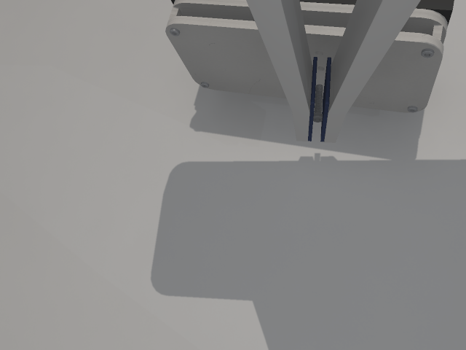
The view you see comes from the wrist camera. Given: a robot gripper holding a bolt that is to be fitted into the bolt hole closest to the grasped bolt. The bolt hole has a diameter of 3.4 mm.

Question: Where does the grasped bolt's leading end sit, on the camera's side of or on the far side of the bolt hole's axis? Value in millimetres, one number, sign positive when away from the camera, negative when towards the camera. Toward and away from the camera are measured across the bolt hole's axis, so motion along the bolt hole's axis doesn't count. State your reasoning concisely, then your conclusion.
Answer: Leading end at (319, 86), bolt hole at (320, 68)
Gap along the axis ≈ 8.4 mm
Pushed straight in, it lands at (323, 68)
Its miss has a component of 0.9 px towards the camera
Scale that way ≈ 1.24 px/mm
Offset = 0.9 / 1.24 = 0.7 mm
So: -0.7

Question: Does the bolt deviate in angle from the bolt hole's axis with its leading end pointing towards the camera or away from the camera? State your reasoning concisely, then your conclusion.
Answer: Leading end at (319, 86)
10 mm back along its center line: (318, 106)
If it were straight, that would be at (314, 107)
The difference has a component of 1.5 px towards the camera
At about 1.08 px/mm, that's 1.5 / 1.08 = 1.4 mm
Its tail end leans asin(1.4 / 10) = 8° that way, so its leading end points away from the camera
So: Away
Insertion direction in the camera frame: [0.25, -0.94, 0.24]
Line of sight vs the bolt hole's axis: 60 degrees
